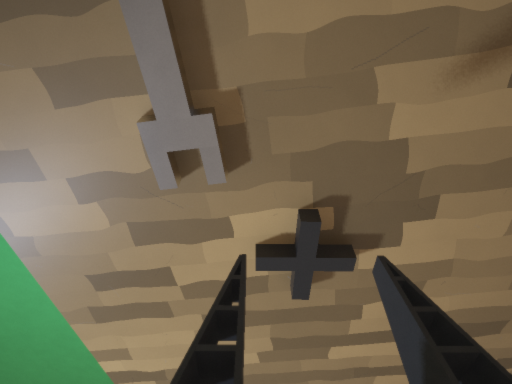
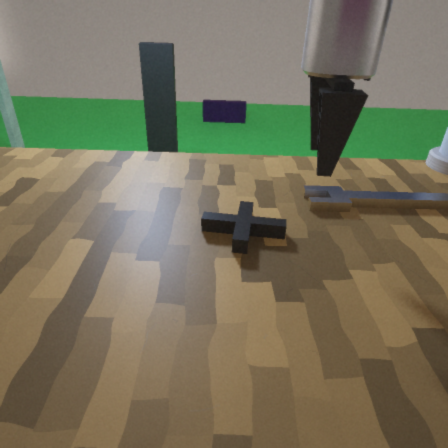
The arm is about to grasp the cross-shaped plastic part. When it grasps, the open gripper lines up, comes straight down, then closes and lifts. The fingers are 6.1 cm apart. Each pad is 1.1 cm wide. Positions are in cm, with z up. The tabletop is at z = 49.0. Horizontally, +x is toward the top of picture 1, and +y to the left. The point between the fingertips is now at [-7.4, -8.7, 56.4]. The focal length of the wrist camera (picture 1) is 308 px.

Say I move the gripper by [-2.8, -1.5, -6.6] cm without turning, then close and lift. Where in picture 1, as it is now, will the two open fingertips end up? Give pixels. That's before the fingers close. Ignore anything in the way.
[271, 221] and [357, 222]

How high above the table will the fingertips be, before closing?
0.8 cm

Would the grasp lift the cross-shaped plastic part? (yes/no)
yes

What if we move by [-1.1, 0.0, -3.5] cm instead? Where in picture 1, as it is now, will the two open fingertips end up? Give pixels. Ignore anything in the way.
[248, 232] and [351, 233]
